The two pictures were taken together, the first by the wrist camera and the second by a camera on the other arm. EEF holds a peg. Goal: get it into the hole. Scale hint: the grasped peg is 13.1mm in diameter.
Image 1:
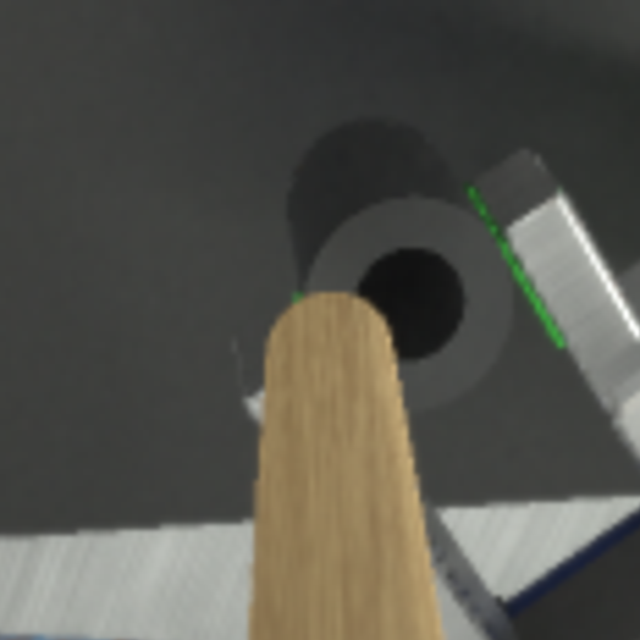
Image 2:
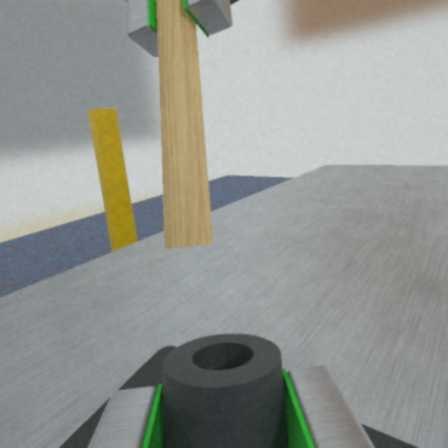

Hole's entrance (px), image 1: [409, 304]
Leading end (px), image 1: [329, 356]
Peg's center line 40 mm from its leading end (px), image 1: [341, 583]
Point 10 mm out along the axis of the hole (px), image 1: [422, 336]
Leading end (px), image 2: [189, 246]
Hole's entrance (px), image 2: [223, 355]
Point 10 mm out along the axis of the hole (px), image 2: [221, 306]
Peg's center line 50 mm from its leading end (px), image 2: [180, 84]
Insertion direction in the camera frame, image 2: [0.05, 0.97, -0.24]
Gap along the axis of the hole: 23.2 mm
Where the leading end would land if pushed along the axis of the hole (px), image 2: [190, 341]
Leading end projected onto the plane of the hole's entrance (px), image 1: [314, 276]

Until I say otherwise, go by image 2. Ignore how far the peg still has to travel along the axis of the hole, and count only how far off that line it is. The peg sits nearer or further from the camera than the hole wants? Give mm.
Further, 9.7 mm.

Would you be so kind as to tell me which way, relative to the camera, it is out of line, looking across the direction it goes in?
Away from the camera

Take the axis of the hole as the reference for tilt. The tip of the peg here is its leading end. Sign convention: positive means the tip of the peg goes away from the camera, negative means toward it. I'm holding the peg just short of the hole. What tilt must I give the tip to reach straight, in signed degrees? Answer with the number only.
2

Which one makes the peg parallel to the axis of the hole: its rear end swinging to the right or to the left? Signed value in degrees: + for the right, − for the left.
+3
